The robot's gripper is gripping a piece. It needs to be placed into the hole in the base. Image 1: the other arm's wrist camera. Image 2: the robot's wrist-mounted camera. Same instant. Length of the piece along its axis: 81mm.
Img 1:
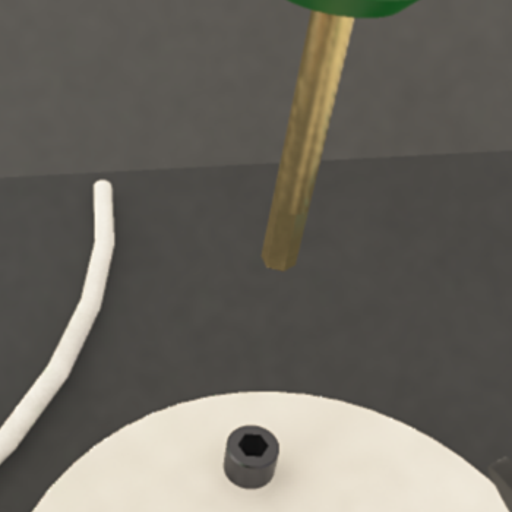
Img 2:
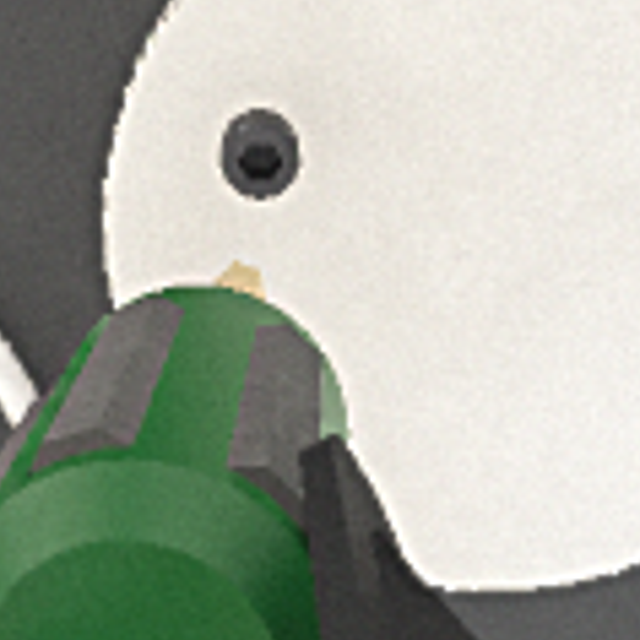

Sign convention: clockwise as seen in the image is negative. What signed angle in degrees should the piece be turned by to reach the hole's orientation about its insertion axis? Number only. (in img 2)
17

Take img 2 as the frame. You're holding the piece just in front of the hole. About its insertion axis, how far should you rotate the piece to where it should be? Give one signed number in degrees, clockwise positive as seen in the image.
-17°

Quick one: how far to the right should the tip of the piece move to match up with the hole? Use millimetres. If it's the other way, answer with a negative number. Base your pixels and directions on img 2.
2.4

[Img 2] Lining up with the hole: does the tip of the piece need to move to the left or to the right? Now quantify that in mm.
right, 2.4 mm

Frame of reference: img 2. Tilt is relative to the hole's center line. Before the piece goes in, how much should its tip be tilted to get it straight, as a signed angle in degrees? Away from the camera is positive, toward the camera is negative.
-6°

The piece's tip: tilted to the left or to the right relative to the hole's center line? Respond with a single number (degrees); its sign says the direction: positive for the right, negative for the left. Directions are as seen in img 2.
4

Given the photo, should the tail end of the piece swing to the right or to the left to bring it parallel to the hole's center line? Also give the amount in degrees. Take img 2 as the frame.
right, 4°
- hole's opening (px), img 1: (253,445)
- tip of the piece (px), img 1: (277,262)
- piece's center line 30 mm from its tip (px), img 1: (321,66)
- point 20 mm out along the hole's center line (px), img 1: (266,376)
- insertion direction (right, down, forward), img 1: [-0.06, 0.67, 0.74]
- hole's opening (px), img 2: (260,162)
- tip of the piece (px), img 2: (240,285)
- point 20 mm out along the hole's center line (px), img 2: (262,212)
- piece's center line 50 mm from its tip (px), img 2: (190,467)
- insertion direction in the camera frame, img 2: [0.04, -0.18, 0.98]
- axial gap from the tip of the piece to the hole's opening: 43.8 mm
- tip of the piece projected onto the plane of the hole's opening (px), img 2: (240,160)
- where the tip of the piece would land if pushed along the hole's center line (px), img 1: (247,435)

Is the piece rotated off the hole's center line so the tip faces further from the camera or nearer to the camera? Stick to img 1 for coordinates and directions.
nearer

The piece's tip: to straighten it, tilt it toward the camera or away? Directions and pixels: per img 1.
Away, by 7°.

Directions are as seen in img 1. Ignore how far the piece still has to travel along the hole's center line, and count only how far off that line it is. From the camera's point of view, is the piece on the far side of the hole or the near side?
The far side

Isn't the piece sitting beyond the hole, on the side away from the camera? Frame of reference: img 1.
Yes

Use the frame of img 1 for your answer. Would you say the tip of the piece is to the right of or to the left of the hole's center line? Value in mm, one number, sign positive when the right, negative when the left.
-1.5

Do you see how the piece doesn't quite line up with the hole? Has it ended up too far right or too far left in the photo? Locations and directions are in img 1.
It's ended up too far left.
